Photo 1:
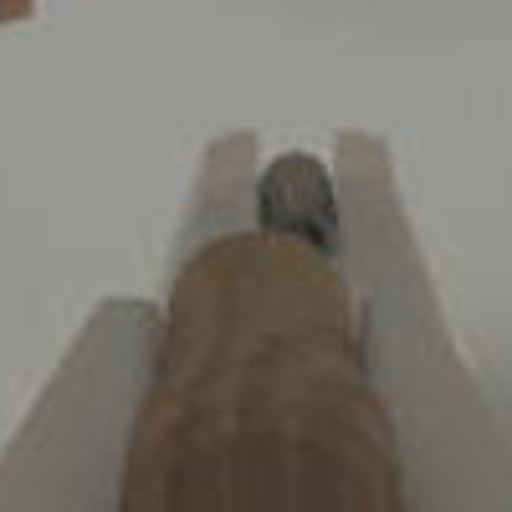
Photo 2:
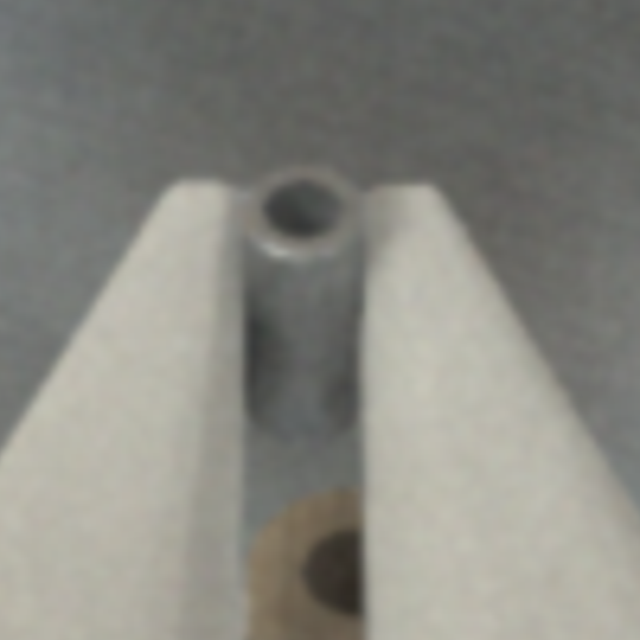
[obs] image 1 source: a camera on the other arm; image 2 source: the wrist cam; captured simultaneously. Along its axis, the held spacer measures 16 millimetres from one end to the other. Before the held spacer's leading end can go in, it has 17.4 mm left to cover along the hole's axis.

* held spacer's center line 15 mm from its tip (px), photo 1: (295, 190)
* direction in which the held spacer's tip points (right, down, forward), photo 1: [0.00, 0.08, -1.00]
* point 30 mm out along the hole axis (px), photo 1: (258, 199)
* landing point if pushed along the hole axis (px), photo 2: (302, 571)
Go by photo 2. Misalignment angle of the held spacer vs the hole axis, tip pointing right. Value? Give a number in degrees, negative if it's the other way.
0
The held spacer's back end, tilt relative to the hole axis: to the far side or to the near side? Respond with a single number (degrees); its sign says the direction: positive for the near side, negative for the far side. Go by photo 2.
0
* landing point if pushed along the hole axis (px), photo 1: (305, 314)
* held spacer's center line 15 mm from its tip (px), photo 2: (303, 227)
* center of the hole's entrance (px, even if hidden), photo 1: (259, 315)
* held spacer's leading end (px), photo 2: (302, 401)
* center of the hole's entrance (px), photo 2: (357, 572)
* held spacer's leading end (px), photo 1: (299, 242)
